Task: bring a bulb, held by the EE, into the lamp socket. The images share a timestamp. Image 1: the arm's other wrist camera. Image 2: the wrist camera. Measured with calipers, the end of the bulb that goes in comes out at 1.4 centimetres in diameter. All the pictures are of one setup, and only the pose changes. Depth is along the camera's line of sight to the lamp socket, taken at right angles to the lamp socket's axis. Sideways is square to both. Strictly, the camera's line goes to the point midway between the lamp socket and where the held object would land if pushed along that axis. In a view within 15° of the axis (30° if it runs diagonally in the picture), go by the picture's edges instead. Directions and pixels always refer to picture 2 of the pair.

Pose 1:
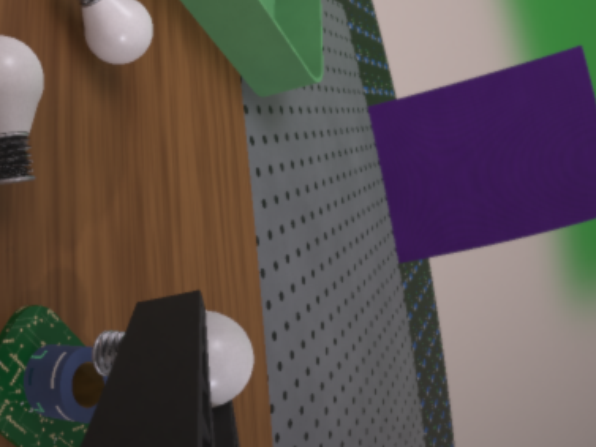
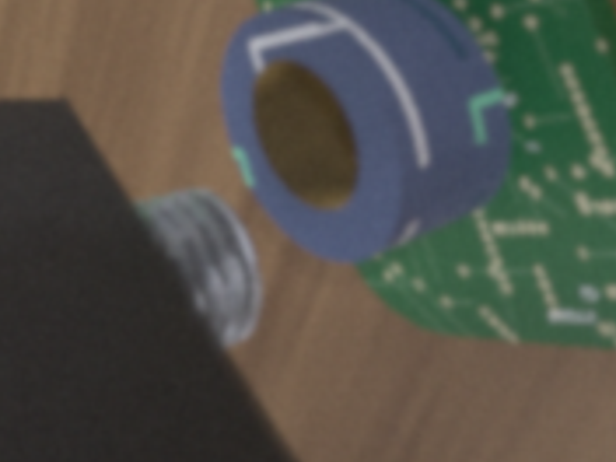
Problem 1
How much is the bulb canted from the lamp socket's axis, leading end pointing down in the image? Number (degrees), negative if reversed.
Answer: 5
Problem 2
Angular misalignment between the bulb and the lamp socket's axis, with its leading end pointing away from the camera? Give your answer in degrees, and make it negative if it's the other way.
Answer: 0
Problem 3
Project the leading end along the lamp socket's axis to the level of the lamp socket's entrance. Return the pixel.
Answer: (293, 231)

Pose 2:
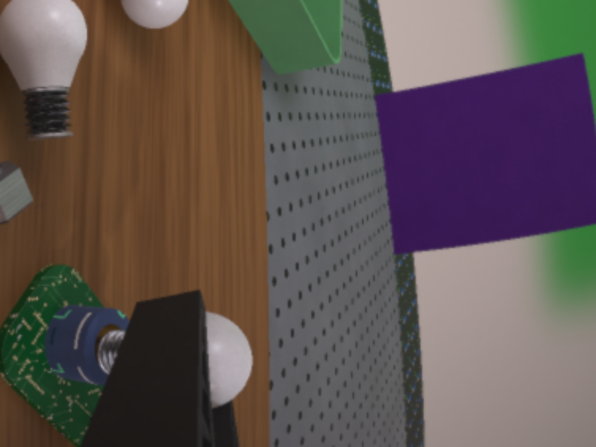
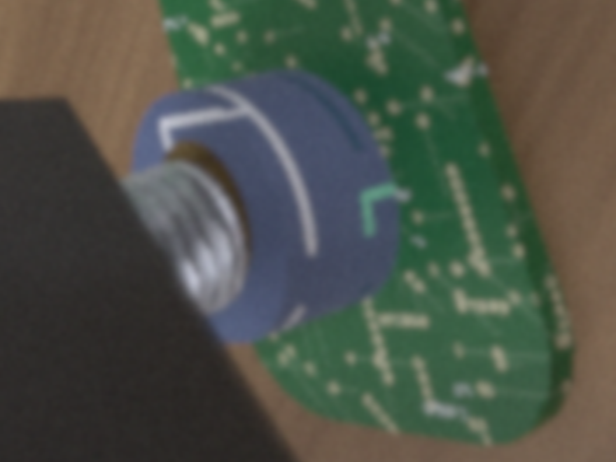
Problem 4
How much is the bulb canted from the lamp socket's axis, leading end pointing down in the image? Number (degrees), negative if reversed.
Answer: -5
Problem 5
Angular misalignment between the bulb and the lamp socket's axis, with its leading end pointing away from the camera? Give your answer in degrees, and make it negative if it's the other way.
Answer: 2
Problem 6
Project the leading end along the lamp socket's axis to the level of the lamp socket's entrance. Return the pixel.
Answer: (220, 224)

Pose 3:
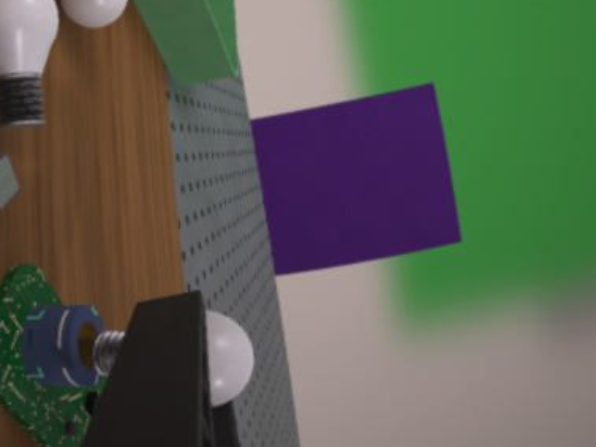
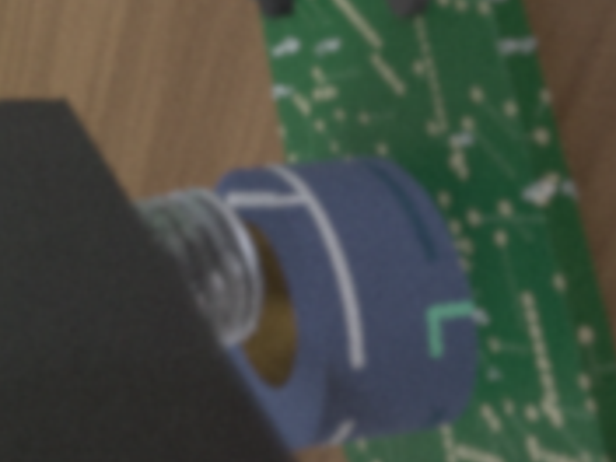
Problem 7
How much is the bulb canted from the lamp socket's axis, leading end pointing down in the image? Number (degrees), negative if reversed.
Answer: -7
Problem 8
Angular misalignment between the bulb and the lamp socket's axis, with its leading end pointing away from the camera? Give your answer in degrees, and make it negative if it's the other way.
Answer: 10
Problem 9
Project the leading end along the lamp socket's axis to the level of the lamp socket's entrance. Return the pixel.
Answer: (252, 258)
